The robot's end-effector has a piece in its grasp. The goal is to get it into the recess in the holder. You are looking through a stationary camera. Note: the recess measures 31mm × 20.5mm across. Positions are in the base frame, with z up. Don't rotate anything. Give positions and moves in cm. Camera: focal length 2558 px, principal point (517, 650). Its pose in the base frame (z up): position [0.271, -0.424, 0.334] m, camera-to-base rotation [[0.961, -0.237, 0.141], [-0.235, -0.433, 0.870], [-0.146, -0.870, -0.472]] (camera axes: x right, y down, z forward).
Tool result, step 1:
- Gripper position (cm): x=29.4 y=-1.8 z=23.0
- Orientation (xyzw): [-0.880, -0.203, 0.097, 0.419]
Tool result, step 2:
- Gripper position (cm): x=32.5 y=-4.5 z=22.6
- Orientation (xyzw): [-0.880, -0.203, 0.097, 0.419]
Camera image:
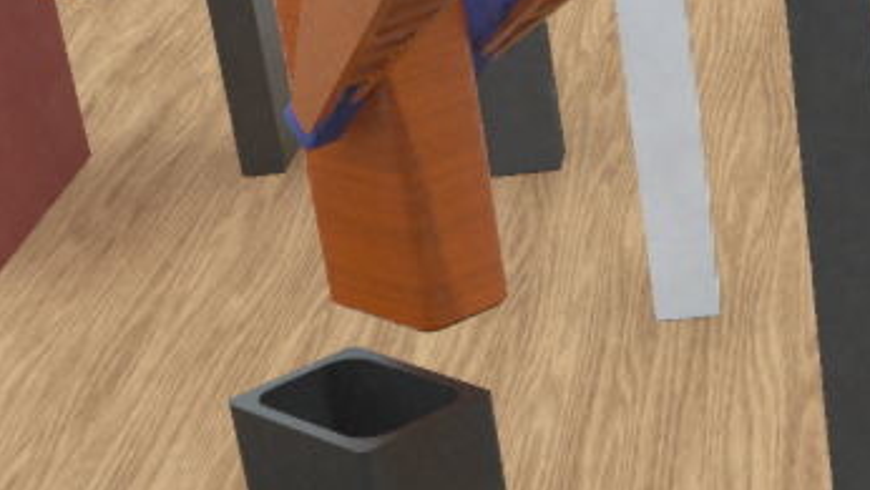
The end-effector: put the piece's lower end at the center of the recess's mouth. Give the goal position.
x=31.1 y=-6.1 z=21.9
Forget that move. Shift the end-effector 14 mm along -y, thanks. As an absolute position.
x=32.5 y=-5.9 z=22.6
